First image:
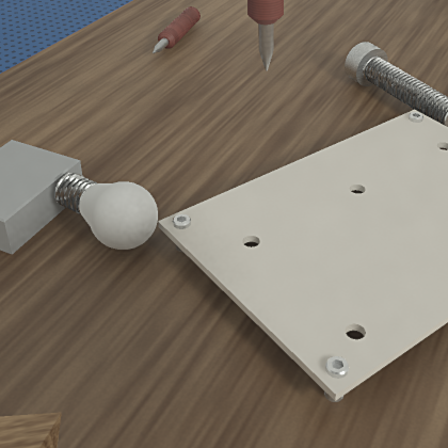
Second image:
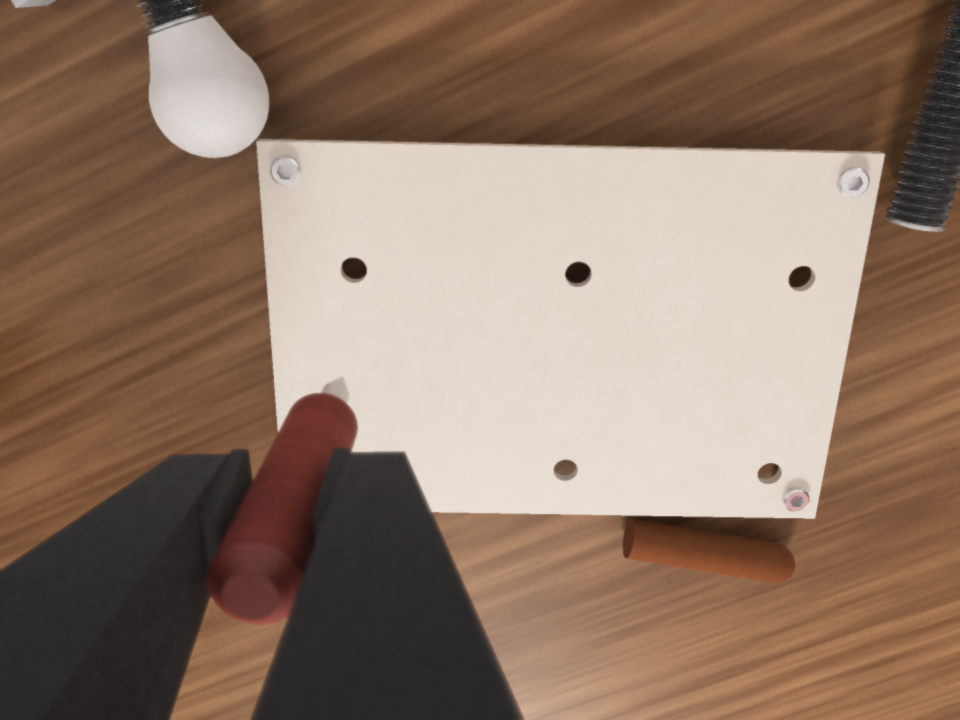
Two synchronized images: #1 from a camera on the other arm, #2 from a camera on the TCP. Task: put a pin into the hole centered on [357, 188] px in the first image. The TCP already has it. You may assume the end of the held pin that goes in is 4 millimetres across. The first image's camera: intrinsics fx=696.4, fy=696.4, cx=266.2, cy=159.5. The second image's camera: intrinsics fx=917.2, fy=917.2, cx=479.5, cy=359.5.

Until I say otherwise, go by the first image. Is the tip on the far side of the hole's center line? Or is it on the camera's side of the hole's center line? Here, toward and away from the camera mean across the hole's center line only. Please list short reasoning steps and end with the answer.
The first image: tip at [266, 70], hole at [357, 188]
The second image: tip at [342, 378], hole at [578, 274]
Let g be the gap along the axis, d the offset away from the first image's camera, and s the offset to the right in the first image
s ≈ -30.1 mm
In the first image it looks 28.8 mm out along the axis: 0.81 g + 0.58 d + 0.04 s = 28.8
In the second image it looks -37.5 mm across the axis (right is positive): 0.91 d + 0.42 s = -37.5
Solving: g = 56.6 mm, d = -27.3 mm
Final answer: camera's side

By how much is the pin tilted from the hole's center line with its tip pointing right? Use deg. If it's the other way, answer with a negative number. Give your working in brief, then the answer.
Tip at [266, 70]
10 mm back along its center line: [266, 35]
If it were straight, that would be at [267, 35]
The difference has a component of 1.4 px left
At about 3.8 px/mm, that's 1.4 / 3.8 = 0.4 mm
Its rear end leans asin(0.4 / 10) = 2° that way, so its tip points right
Final answer: 2
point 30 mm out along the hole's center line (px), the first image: [366, 113]
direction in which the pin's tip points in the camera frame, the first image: [0.01, 0.83, 0.55]
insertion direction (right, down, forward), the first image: [-0.02, 0.83, 0.56]
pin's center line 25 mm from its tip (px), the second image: [309, 456]
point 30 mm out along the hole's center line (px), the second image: [595, 326]
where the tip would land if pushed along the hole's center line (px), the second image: [379, 264]
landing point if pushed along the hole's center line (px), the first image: [262, 232]

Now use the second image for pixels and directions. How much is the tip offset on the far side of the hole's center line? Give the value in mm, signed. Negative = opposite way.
-2.4

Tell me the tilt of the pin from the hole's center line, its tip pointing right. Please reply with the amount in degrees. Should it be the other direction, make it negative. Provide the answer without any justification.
1
